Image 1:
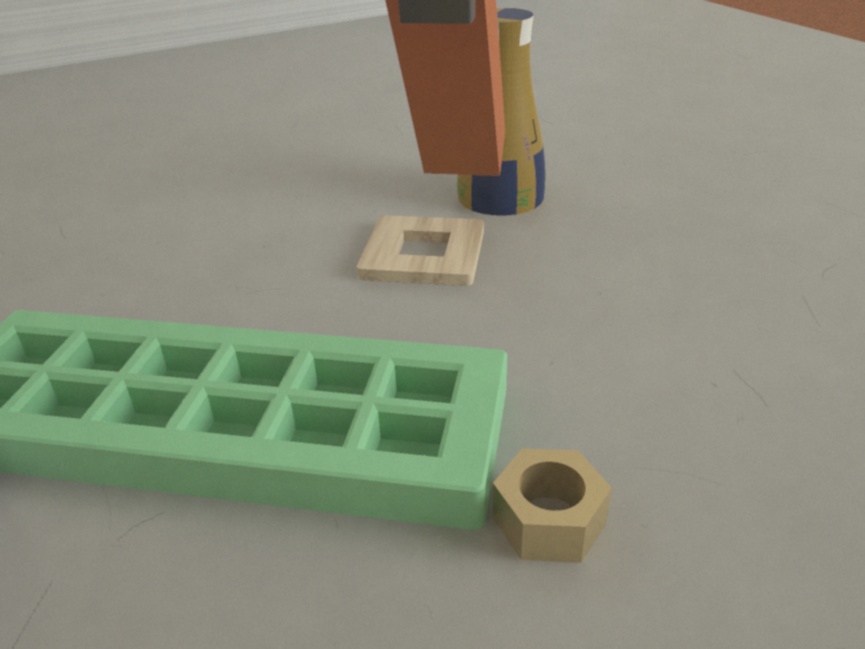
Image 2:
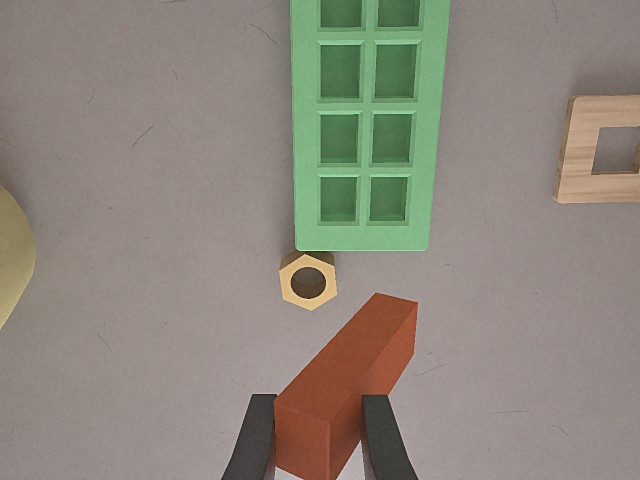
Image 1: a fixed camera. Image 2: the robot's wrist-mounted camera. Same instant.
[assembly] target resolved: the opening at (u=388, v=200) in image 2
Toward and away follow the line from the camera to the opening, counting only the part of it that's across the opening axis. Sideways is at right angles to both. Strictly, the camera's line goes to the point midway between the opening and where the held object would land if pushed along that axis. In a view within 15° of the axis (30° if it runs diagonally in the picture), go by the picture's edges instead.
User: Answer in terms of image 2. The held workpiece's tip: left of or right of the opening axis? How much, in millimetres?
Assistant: left, 15.3 mm
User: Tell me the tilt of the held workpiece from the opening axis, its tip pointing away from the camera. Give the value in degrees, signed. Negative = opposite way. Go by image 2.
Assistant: 12
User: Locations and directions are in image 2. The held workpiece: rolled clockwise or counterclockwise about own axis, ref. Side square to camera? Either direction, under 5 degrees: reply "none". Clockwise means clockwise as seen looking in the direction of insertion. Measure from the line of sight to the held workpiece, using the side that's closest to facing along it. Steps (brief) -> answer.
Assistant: Across its tip, its midline runs from (376, 317) to (414, 327)
Square to the camera, that would run from (379, 310) to (411, 335)
So it's rolled about 28° counterclockwise
Answer: counterclockwise
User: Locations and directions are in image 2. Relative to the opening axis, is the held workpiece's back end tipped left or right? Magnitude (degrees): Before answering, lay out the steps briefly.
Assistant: Tip at (395, 322)
50 mm back along its center line: (334, 402)
If it were straight, that would be at (423, 420)
The difference has a component of 78.2 px left
At about 3.57 px/mm, that's 78.2 / 3.57 = 21.9 mm
Its back end leans asin(21.9 / 50) = 26° that way, so its tip points right
Answer: left, 26 degrees
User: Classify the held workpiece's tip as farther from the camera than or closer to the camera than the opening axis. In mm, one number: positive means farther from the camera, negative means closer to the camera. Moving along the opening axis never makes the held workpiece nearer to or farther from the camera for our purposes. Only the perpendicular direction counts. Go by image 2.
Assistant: 13.9
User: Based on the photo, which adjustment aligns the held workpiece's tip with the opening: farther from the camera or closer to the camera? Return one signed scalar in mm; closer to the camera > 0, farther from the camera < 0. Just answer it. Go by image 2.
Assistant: 13.9
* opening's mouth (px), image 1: (421, 379)
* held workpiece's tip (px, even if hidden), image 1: (465, 153)
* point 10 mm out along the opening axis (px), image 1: (420, 358)
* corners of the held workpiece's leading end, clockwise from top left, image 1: (433, 132), (502, 134), (497, 175), (426, 173)
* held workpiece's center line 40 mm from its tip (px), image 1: (449, 46)
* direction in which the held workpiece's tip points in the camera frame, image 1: [0.13, 0.45, 0.88]
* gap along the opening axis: 93.0 mm
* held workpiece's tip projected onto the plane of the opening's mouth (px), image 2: (370, 232)
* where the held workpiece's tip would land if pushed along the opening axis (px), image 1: (467, 400)
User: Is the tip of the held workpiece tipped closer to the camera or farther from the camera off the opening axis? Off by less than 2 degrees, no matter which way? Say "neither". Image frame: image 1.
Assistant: farther
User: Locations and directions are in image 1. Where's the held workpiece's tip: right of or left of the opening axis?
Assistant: right
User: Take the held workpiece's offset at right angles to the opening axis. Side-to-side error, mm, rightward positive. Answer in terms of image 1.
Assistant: 16.5 mm
